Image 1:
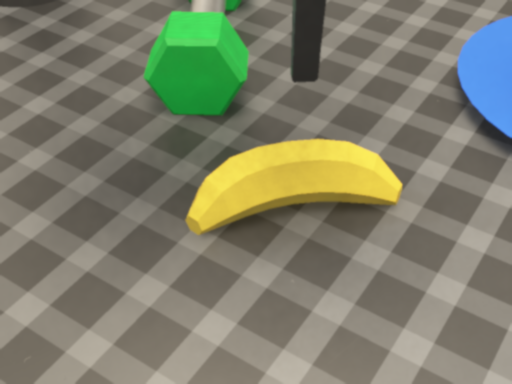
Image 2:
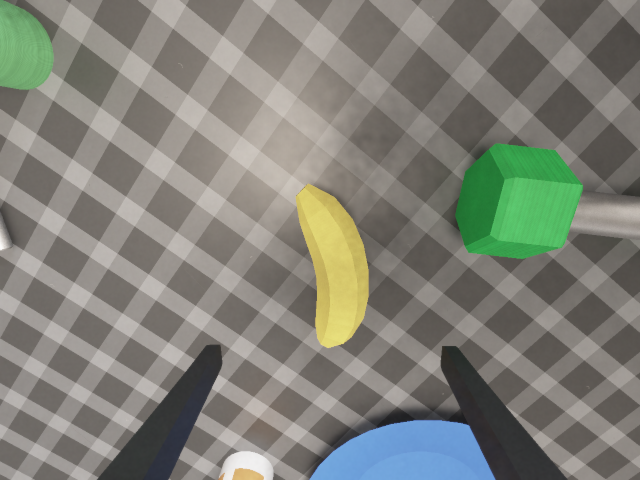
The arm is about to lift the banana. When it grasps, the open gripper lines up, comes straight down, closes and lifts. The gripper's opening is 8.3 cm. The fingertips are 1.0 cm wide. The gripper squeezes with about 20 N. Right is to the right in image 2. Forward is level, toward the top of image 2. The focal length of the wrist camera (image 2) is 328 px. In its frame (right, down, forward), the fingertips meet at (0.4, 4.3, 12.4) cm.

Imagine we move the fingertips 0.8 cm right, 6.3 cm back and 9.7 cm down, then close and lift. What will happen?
It slips out as the fingers close.
